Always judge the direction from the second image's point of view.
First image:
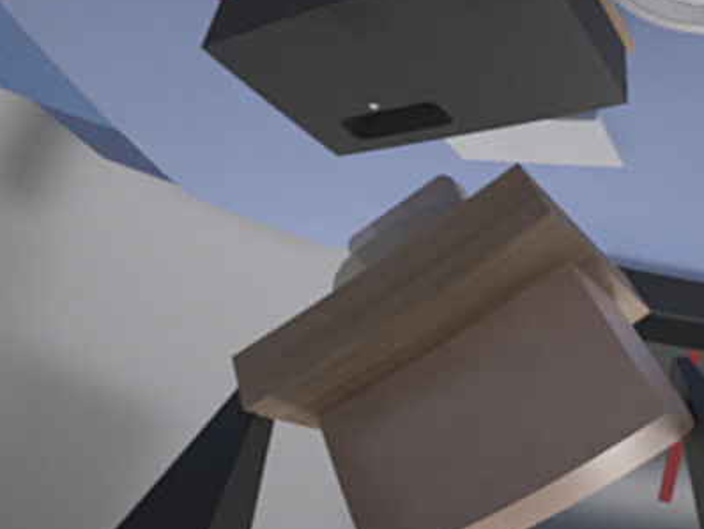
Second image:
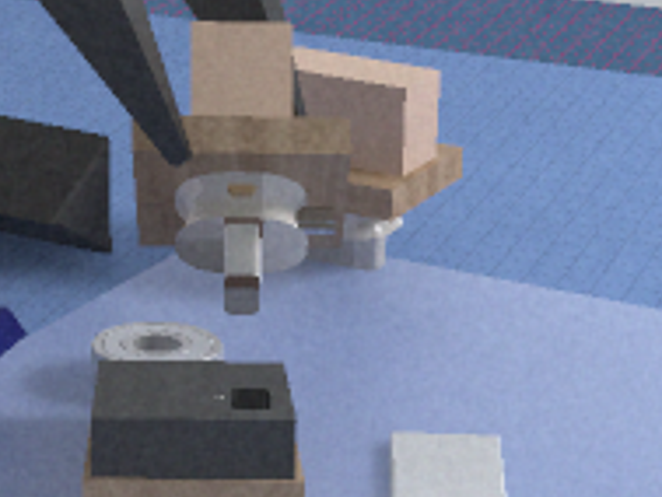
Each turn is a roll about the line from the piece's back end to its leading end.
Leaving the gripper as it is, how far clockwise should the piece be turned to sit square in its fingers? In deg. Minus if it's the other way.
-30
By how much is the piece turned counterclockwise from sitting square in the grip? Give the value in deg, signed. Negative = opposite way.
-30
